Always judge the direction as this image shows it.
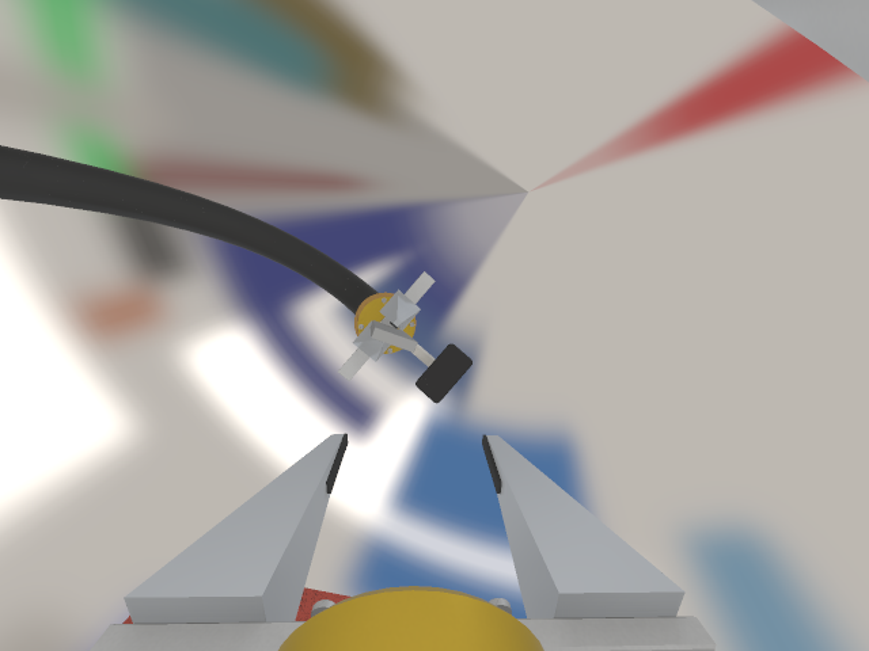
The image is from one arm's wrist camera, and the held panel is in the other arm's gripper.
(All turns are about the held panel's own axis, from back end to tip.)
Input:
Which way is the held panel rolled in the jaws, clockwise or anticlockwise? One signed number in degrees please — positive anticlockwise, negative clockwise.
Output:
+20.6
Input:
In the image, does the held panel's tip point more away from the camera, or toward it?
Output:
Toward
